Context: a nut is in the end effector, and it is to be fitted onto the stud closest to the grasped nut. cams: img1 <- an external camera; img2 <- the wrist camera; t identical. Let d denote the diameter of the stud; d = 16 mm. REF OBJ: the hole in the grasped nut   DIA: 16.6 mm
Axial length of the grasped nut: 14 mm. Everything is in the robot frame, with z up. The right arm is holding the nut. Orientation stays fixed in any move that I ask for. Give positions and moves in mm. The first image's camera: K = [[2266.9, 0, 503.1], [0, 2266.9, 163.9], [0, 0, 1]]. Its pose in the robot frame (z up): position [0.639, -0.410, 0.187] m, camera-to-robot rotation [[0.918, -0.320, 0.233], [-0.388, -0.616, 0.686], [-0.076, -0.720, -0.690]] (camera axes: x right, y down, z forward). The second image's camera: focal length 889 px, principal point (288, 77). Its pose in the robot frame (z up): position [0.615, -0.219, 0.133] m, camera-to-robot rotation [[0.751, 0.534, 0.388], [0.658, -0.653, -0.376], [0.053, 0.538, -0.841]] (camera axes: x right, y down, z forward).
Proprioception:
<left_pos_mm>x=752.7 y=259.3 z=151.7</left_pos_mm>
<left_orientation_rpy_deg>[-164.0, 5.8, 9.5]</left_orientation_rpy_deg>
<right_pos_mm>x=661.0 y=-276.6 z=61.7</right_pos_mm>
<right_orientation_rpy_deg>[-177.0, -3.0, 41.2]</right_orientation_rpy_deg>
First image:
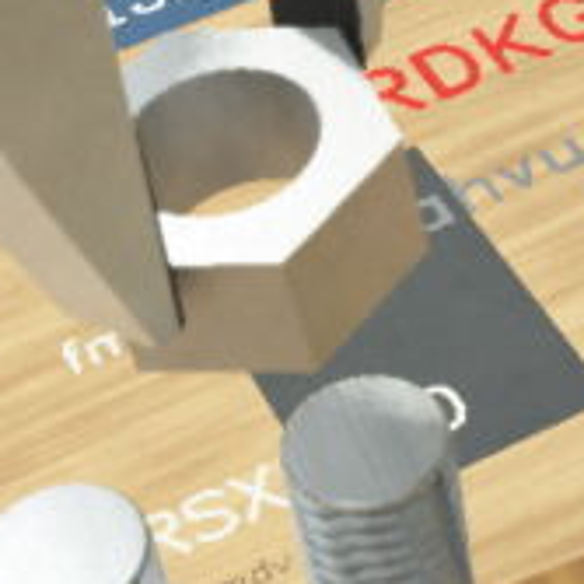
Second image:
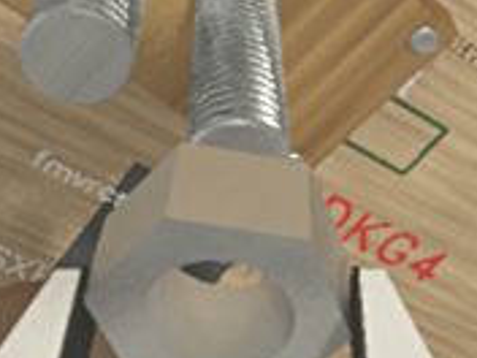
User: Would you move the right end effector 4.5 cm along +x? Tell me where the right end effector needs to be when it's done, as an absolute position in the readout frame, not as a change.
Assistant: x=706.0 y=-276.6 z=61.7
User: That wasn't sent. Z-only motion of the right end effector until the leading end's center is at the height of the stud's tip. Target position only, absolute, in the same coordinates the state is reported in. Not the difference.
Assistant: x=661.0 y=-276.6 z=39.2
